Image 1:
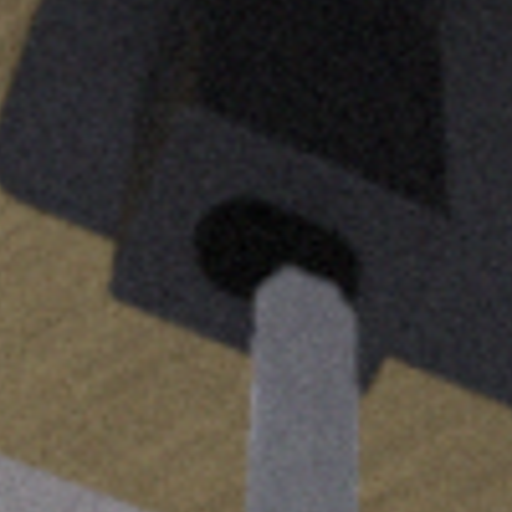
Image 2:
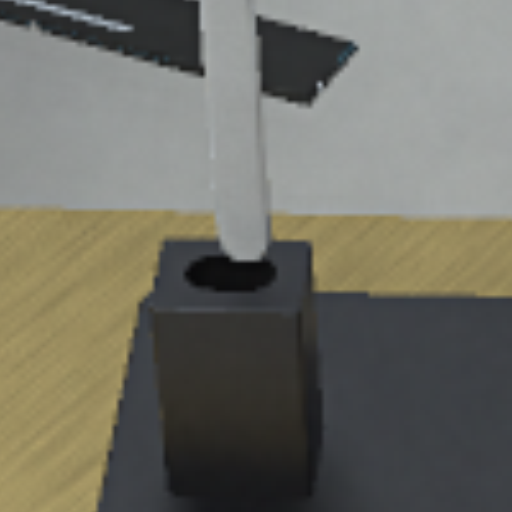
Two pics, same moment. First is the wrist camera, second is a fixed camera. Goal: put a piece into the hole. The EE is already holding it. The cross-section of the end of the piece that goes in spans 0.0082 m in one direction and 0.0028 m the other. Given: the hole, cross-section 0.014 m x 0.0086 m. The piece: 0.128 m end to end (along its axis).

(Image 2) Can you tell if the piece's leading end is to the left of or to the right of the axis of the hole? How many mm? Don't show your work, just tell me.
2.5 mm right
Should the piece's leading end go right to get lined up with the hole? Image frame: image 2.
no
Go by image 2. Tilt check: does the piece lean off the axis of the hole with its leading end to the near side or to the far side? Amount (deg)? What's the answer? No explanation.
0°
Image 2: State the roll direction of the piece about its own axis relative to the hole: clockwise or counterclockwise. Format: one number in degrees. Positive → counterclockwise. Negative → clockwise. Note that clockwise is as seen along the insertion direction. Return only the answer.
0
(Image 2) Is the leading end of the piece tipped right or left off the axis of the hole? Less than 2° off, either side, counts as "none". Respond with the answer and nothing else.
none
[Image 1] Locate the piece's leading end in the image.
[307, 286]
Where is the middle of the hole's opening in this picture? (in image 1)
[277, 261]
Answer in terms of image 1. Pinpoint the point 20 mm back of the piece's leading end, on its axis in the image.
[304, 416]
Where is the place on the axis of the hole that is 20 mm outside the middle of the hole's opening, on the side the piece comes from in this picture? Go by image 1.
[271, 389]
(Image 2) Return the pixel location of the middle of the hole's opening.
[230, 273]
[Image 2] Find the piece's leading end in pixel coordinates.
[246, 256]
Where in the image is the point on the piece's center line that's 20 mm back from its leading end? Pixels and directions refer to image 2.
[238, 151]
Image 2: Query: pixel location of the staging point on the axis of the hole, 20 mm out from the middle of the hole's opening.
[222, 169]
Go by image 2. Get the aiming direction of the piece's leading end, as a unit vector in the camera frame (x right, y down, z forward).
[0.02, 0.78, 0.63]
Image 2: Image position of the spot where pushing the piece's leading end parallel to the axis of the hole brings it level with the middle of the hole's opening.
[247, 271]
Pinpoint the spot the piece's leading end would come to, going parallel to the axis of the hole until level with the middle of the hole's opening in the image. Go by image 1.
[308, 268]
